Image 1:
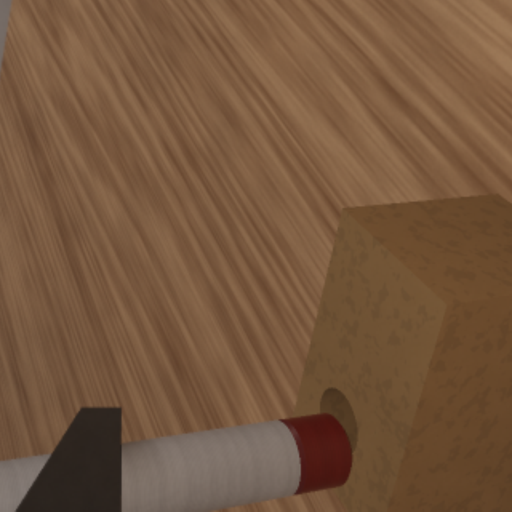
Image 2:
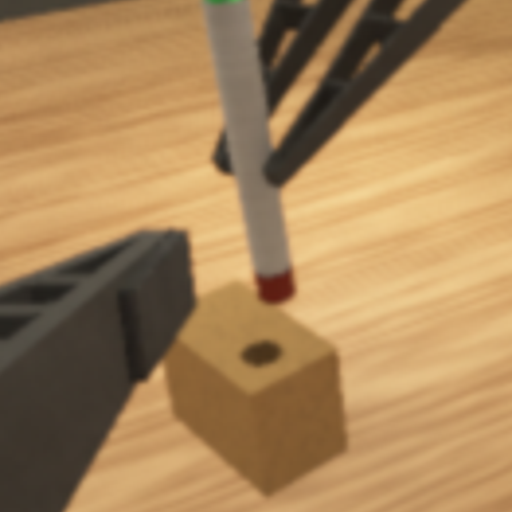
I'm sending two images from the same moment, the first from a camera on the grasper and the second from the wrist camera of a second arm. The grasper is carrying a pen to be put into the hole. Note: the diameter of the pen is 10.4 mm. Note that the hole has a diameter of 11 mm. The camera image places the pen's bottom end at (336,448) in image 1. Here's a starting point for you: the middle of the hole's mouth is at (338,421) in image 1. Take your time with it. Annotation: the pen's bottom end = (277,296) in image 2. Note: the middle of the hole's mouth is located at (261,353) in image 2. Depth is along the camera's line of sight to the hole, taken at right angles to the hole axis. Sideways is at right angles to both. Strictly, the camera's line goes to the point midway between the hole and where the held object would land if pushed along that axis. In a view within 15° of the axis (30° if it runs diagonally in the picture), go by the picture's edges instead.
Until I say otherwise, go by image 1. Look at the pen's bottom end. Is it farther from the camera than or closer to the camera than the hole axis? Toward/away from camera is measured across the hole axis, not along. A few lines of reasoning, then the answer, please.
Image 1: leading end at (336,448), hole at (338,421)
Image 2: leading end at (277,296), hole at (261,353)
Let g be the gap along the axis, d the offset away from image 1's camera, and s the offset downward in image 1
s ≈ 3.7 mm
In image 1 it looks 1.3 mm out along the axis: 0.85 g + 0.53 d - 0.01 s = 1.3
In image 2 it looks 14.1 mm out along the axis: 0.81 g - 0.57 d - 0.12 s = 14.1
Solving: g = 9.3 mm, d = -12.3 mm
Answer: closer

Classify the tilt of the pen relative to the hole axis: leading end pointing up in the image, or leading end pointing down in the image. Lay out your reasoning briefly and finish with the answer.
Leading end at (336,448)
30 mm back along its center line: (158,478)
If it were straight, that would be at (157,488)
The difference has a component of 9.3 px up in the image
At about 7.95 px/mm, that's 9.3 / 7.95 = 1.2 mm
Its rear end leans asin(1.2 / 30) = 2° that way, so its leading end points down in the image
Answer: down

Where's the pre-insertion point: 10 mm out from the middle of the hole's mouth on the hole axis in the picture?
(287,432)

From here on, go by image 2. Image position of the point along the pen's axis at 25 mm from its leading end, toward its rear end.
(262,212)

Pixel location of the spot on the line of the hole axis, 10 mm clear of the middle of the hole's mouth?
(256,321)

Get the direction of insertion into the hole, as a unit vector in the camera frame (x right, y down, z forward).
[0.01, 0.84, 0.54]

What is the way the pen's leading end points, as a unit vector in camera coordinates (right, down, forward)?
[0.05, 0.85, 0.53]

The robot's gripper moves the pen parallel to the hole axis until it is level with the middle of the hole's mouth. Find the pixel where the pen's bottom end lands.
(281,325)

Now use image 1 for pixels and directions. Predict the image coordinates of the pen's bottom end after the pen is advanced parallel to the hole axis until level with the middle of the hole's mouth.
(384,437)

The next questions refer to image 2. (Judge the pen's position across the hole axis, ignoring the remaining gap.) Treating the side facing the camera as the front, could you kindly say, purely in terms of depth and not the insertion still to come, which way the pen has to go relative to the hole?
Toward the front
